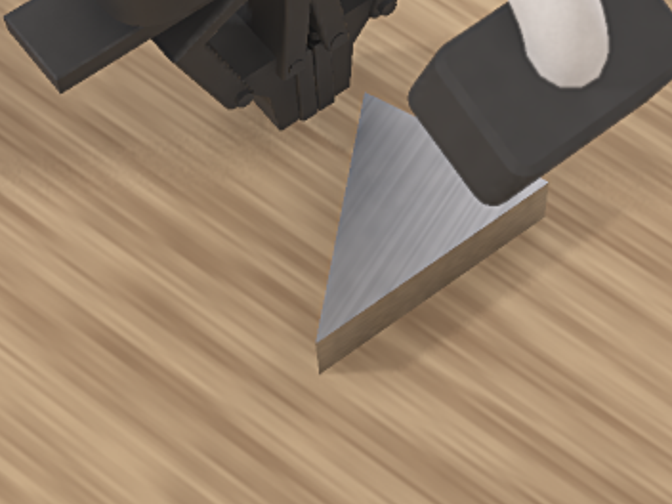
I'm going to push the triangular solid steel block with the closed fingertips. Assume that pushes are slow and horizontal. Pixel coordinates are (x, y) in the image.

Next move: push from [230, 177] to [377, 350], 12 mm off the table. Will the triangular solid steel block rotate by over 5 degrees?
Yes
